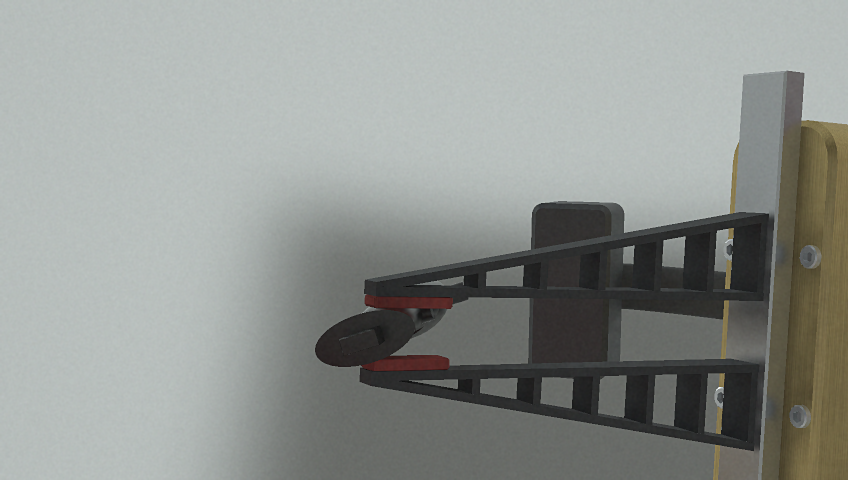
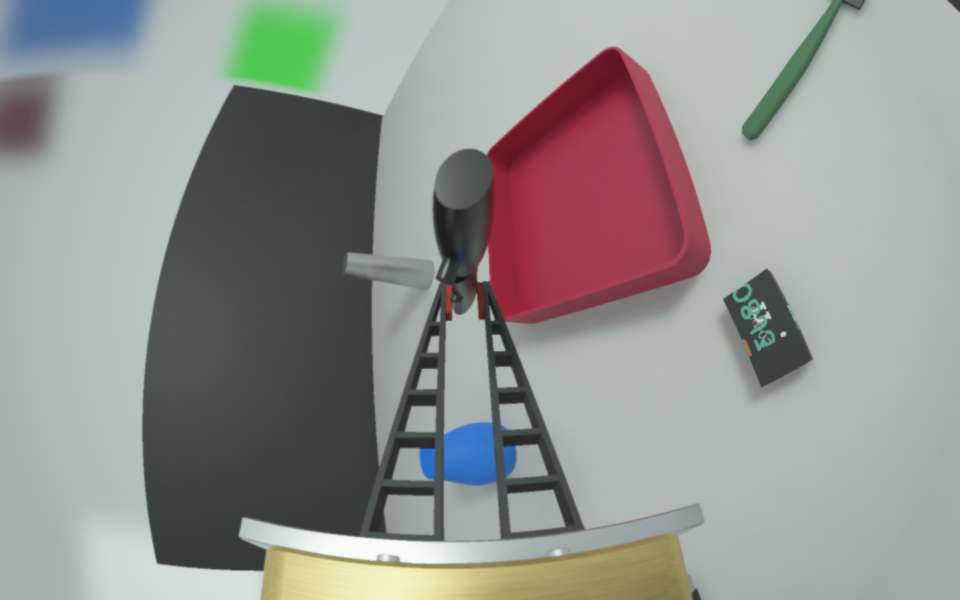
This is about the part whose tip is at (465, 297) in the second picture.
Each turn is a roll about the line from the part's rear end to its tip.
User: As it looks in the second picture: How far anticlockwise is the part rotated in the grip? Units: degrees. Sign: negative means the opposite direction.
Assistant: -21

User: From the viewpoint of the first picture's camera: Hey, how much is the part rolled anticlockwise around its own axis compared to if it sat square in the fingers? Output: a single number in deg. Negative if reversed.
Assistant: 21

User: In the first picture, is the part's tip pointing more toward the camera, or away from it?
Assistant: Toward

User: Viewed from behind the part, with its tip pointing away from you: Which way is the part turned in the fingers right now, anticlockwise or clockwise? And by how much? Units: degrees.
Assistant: Clockwise, 21 deg
